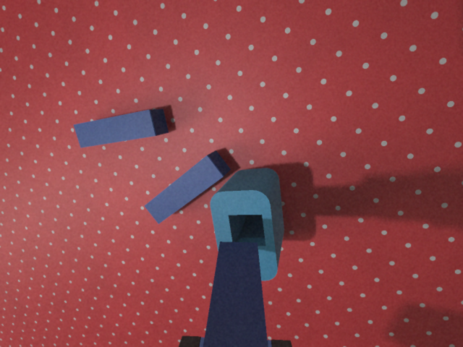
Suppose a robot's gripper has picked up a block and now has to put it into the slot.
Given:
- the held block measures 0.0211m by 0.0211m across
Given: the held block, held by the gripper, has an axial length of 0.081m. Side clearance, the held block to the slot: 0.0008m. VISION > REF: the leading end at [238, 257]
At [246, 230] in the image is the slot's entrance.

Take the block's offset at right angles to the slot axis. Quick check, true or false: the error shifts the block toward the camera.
False
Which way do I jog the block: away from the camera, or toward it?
toward
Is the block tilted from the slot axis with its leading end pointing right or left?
Left
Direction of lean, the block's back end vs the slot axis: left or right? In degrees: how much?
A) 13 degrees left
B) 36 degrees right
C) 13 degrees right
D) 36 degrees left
C
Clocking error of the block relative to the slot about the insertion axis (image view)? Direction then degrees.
CW 9 deg
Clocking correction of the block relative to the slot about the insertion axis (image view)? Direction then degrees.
CCW 9 deg
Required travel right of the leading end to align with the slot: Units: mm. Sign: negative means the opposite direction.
-1.9
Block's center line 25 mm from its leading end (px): [237, 289]
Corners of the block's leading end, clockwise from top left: [221, 241], [256, 242], [255, 272], [221, 271]
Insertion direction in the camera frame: [0.28, -0.27, 0.92]
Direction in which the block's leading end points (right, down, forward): [0.04, -0.29, 0.96]
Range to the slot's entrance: 17.0 cm
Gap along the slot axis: 24.2 mm
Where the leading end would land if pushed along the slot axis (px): [247, 236]
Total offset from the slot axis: 4.3 mm
